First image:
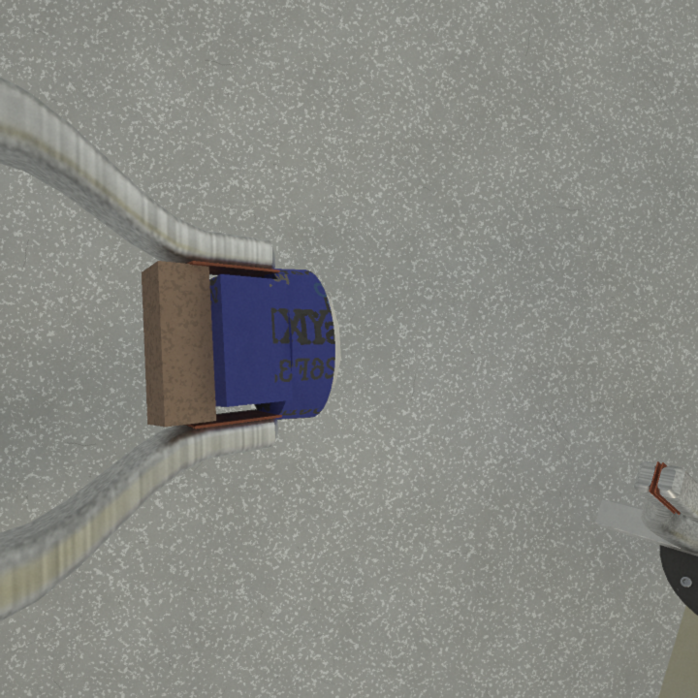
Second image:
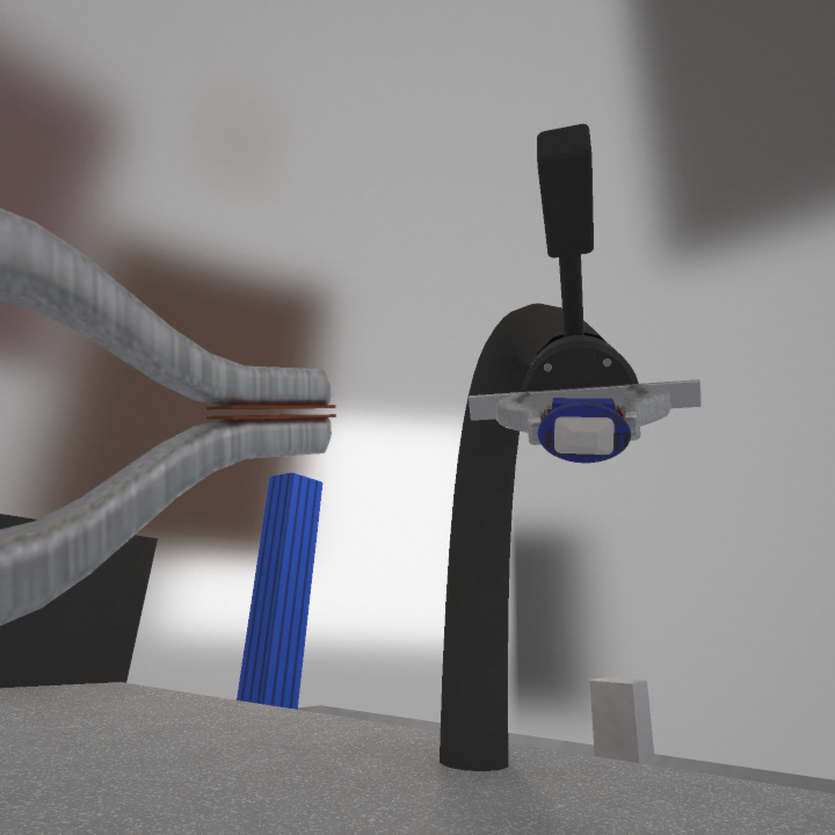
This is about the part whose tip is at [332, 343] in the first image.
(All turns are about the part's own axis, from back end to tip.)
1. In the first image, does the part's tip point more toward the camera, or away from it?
Away

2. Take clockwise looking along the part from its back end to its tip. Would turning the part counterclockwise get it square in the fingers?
No

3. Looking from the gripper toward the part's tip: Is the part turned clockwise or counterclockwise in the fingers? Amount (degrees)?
5 degrees counterclockwise

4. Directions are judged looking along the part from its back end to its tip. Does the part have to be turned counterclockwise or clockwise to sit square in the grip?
Clockwise

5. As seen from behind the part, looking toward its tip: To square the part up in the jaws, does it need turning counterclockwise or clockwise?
Clockwise
